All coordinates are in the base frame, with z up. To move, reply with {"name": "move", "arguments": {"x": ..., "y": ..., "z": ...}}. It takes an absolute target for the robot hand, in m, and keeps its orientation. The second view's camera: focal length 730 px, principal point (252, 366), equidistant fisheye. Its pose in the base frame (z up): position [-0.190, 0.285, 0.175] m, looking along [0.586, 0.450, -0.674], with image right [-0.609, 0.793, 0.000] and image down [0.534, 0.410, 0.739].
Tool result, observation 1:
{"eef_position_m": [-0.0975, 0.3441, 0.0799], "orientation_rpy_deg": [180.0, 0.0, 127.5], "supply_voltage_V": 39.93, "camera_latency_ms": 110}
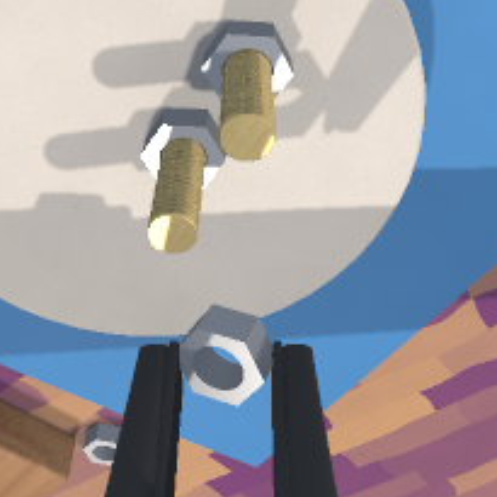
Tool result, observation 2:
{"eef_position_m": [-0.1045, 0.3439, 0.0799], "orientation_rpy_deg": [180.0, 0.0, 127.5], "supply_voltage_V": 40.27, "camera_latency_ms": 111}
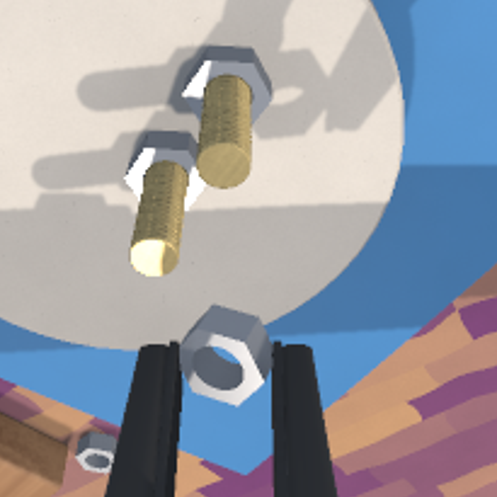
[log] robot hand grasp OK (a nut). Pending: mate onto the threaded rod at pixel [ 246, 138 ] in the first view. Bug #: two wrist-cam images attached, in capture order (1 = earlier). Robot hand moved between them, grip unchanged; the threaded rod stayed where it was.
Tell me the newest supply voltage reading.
40.27 V
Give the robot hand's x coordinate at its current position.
-0.1045
